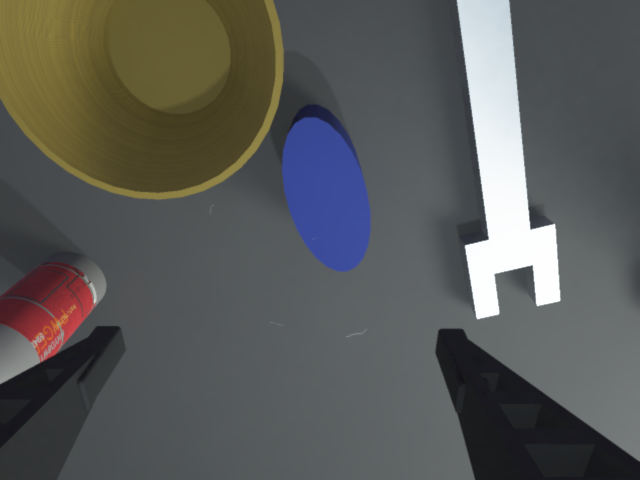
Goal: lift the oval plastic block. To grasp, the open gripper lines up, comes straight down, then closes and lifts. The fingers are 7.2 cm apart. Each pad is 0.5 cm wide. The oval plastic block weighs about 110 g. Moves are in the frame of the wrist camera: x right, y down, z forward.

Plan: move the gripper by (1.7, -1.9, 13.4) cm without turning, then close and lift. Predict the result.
The fingers miss it, and close on air.

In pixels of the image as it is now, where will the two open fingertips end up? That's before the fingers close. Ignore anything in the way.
(267, 247) and (402, 248)
